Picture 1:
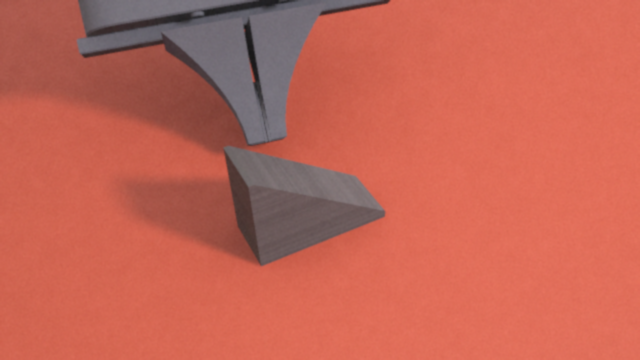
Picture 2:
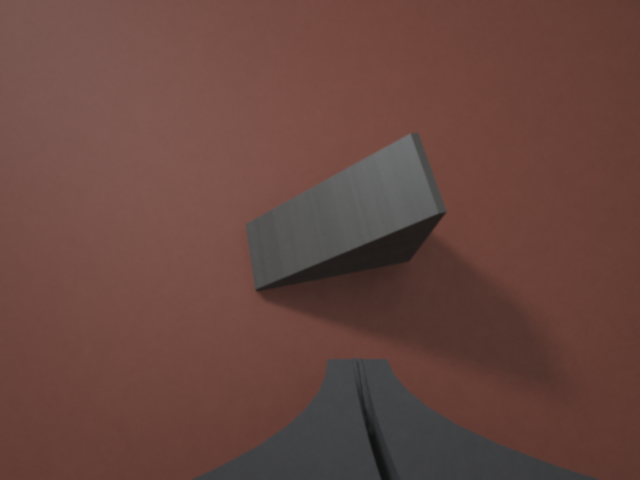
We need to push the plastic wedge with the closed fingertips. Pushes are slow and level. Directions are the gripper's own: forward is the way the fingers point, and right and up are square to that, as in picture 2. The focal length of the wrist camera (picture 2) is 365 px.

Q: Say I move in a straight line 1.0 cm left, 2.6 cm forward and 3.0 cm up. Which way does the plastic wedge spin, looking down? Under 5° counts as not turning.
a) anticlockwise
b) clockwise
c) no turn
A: b

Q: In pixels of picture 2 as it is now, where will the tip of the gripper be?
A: (316, 235)

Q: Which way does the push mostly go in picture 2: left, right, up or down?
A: up

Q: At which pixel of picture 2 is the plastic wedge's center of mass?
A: (350, 224)

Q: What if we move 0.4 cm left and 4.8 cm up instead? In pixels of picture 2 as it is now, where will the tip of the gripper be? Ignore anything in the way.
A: (344, 199)
